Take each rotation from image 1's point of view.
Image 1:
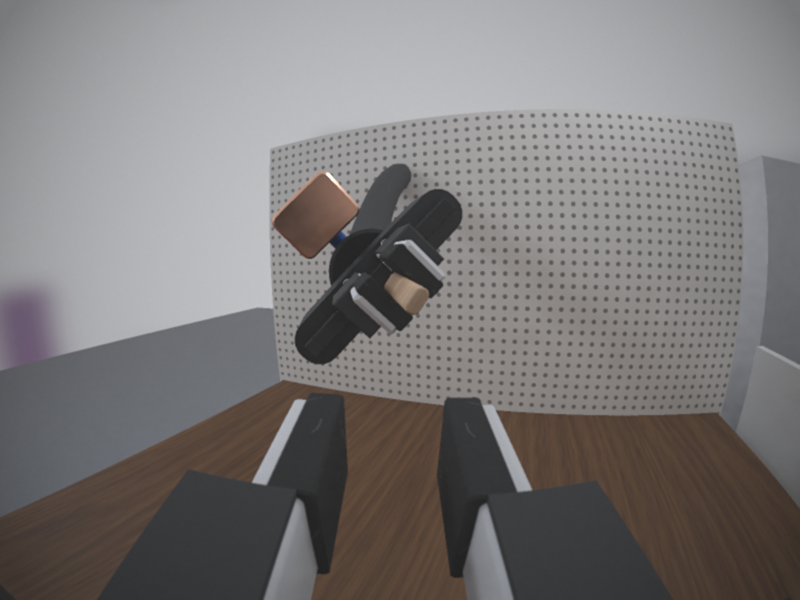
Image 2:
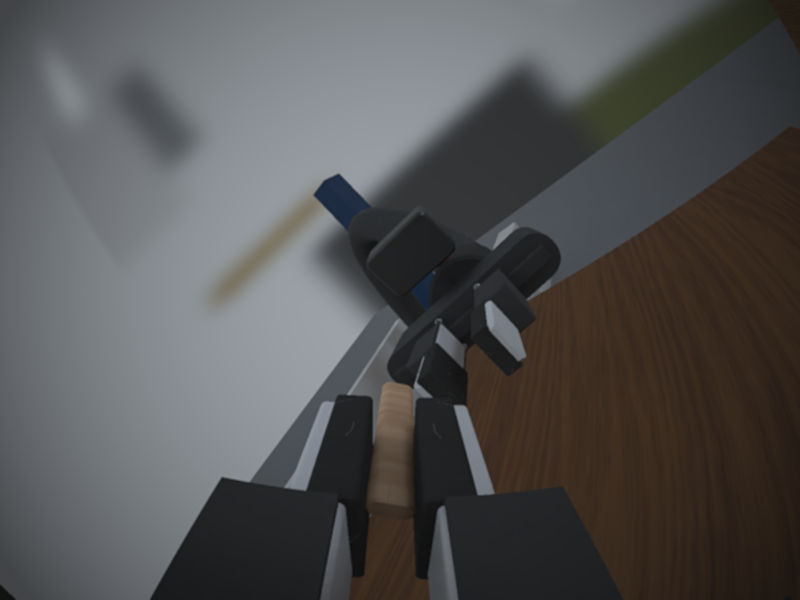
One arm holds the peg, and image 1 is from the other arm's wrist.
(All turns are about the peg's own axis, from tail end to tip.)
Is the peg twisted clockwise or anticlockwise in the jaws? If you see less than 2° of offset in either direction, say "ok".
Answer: Anticlockwise
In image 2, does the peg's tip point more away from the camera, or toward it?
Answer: Away
